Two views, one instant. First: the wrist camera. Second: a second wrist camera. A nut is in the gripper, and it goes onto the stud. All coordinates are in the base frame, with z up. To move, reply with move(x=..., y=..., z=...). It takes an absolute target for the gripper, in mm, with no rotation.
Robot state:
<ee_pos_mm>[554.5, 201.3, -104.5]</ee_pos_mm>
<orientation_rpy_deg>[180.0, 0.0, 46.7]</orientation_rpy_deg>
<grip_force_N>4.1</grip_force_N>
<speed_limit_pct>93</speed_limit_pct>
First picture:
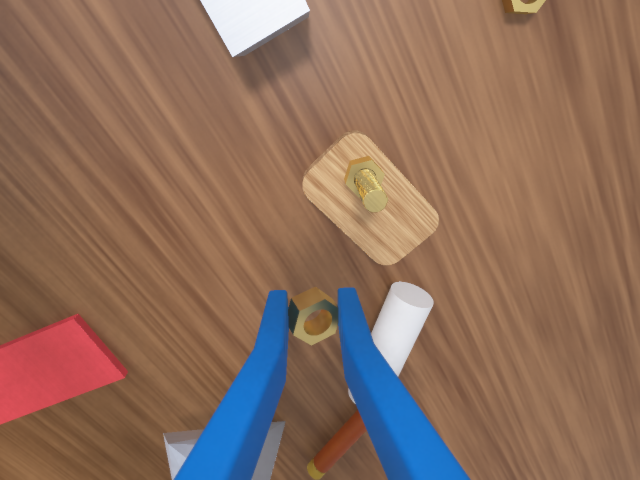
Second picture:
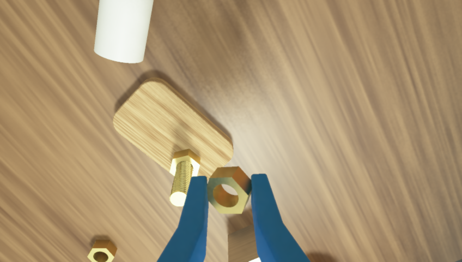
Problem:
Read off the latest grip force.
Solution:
4.1 N

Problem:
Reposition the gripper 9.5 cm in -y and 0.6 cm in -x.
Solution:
move(x=548.5, y=106.3, z=-104.5)
